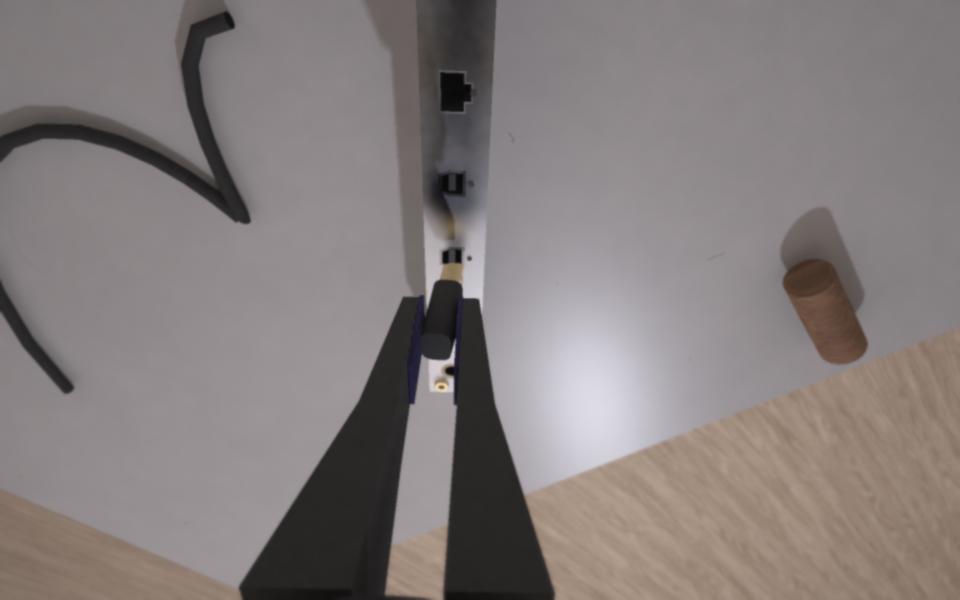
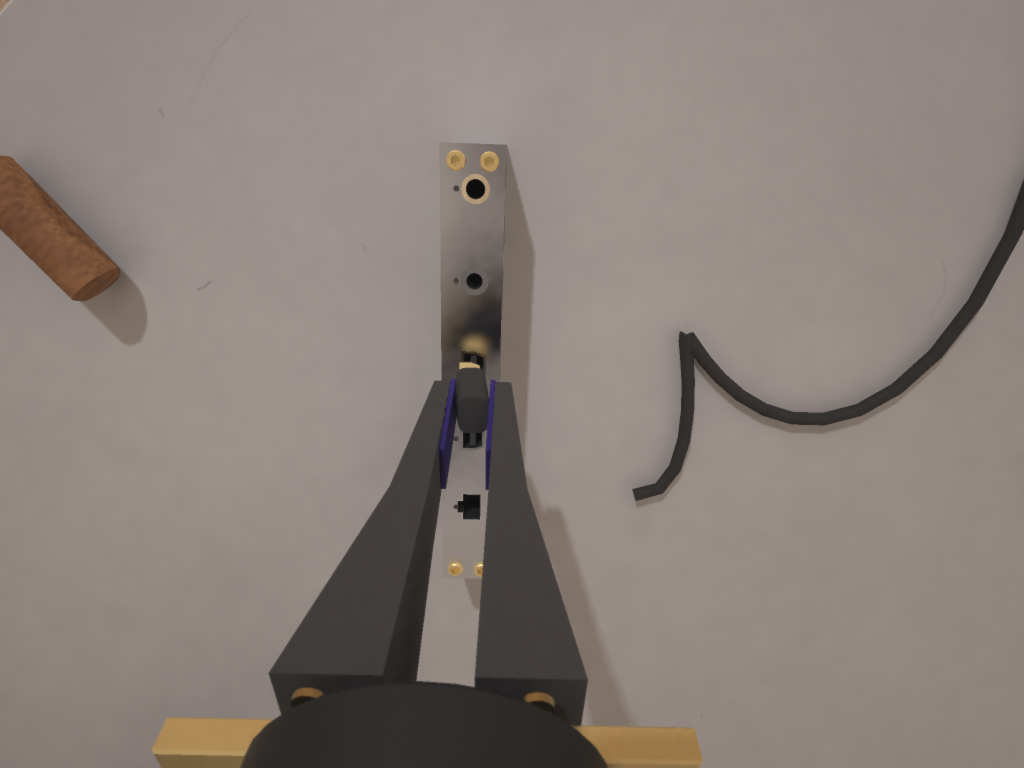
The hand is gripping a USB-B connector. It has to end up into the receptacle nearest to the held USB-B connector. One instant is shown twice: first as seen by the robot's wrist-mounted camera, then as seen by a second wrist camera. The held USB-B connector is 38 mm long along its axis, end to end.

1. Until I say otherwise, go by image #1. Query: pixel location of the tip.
[453, 271]
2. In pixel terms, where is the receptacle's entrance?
[452, 257]
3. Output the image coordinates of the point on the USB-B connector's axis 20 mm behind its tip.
[444, 308]
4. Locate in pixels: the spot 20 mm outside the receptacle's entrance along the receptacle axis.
[449, 292]
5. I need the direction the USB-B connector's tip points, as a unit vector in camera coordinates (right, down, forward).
[0.11, -0.66, 0.74]
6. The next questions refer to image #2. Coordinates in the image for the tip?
[469, 372]
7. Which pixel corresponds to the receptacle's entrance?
[473, 364]
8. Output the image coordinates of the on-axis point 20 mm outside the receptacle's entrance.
[469, 383]
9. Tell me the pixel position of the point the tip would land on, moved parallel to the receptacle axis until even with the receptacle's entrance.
[470, 364]
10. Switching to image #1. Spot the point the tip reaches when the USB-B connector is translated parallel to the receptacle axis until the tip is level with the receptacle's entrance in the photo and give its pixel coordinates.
[454, 257]
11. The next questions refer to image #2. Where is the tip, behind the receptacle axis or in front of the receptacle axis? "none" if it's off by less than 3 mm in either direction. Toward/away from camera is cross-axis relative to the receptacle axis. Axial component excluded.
none
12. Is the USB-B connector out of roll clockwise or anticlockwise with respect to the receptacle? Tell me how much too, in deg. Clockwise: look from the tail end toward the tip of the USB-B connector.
0.6 deg anticlockwise
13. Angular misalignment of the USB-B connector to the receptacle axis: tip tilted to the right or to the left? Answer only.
Left
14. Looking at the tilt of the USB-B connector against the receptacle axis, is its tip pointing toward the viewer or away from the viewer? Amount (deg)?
1.3 deg away
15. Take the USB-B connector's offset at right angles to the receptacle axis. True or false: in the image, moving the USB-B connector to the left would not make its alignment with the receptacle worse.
False
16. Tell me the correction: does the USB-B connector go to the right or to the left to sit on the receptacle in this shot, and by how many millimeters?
To the right, 0.9 millimeters
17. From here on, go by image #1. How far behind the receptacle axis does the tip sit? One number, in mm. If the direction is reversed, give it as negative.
-0.4
